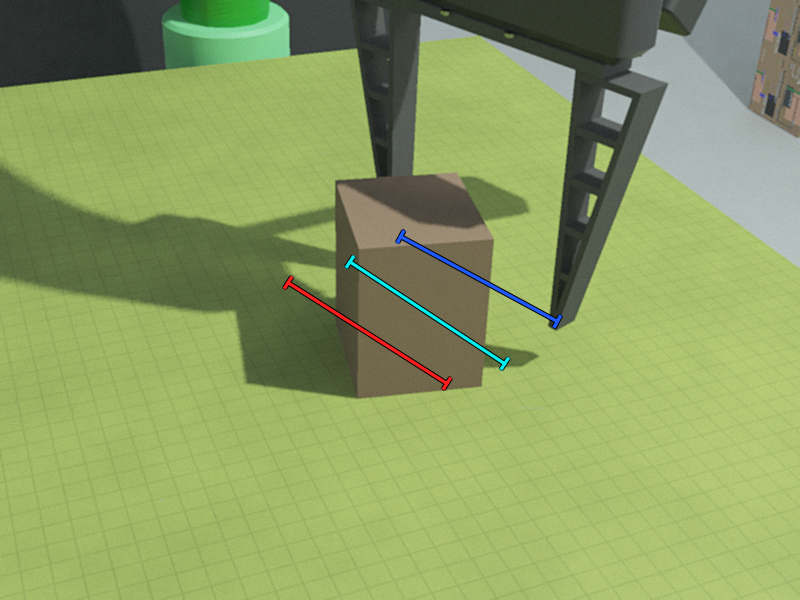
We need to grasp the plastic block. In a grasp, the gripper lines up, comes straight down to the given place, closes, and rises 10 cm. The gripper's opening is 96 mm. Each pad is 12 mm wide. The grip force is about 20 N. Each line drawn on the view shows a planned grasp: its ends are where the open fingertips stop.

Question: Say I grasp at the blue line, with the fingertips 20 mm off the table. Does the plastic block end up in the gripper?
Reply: No.
